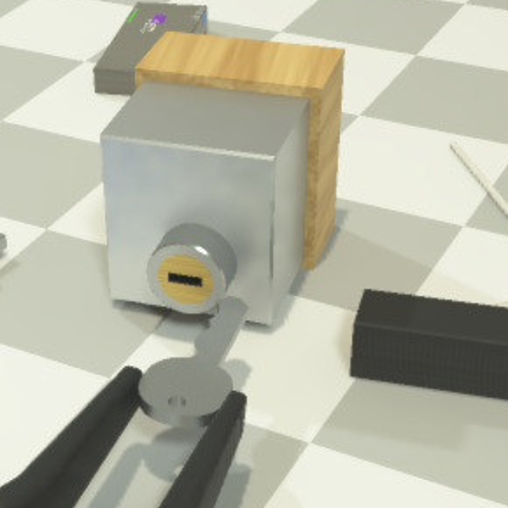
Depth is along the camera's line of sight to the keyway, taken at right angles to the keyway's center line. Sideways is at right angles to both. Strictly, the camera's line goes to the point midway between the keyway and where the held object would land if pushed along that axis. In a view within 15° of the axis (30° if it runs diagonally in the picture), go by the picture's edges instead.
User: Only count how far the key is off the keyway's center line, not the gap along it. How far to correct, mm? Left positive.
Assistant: 13.6 mm
